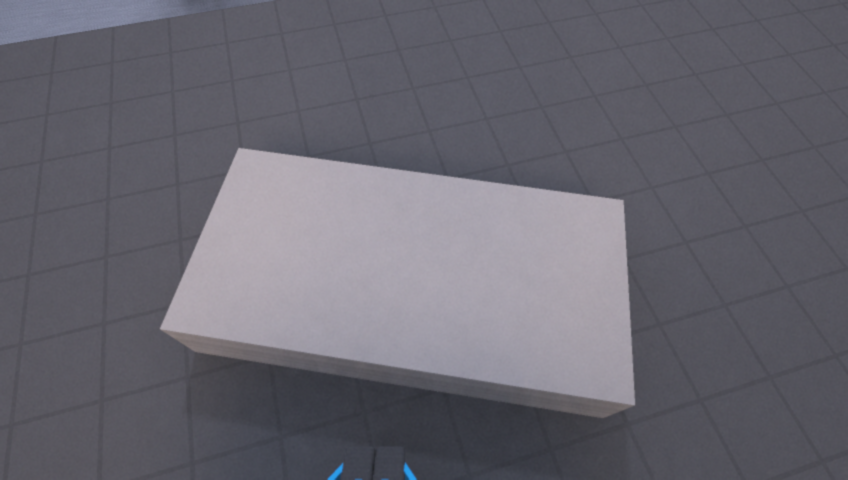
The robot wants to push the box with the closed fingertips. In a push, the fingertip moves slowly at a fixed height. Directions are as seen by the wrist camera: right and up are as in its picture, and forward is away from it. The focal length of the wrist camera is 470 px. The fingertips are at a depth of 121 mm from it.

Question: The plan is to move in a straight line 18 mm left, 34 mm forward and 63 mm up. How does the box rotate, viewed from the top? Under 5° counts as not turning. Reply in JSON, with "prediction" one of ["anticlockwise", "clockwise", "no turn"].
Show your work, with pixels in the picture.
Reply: The push goes from [376, 460] to [331, 220].
In the picture, it goes mostly up.
The center of mass is at [410, 275].
The push's line passes left of the center of mass.
Pushing up, left of the center of mass, turns it clockwise.
Answer: {"prediction": "clockwise"}
